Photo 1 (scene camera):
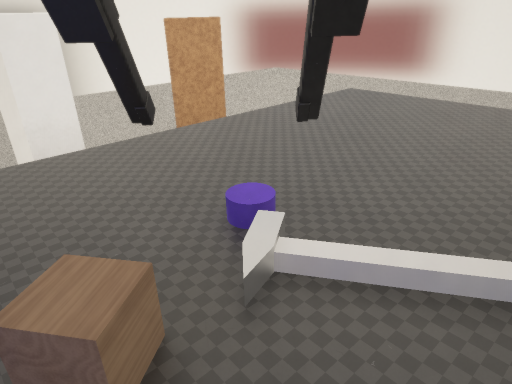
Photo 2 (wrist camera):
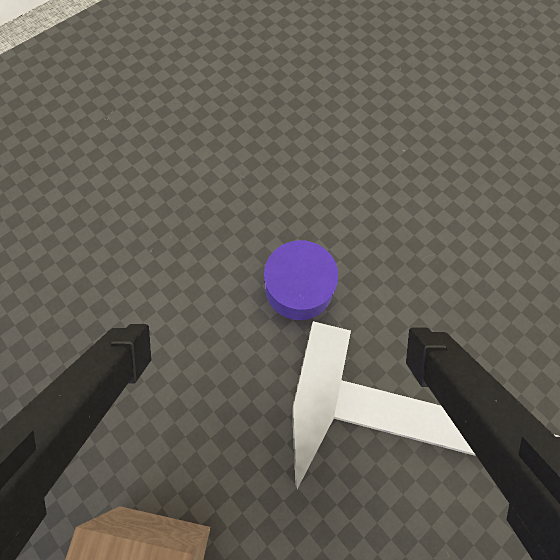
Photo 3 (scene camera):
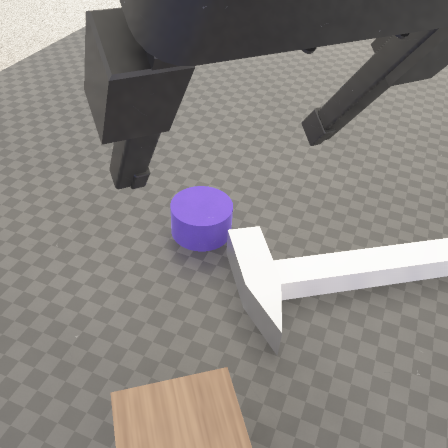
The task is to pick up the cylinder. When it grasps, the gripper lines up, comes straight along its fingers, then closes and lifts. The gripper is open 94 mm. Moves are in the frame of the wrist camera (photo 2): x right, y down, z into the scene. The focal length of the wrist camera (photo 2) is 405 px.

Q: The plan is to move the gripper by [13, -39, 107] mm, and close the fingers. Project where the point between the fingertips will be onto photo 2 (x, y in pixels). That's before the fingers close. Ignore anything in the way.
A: [300, 256]

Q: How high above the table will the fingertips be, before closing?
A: 26 mm

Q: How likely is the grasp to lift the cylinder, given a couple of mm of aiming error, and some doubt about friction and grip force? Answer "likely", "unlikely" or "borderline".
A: borderline
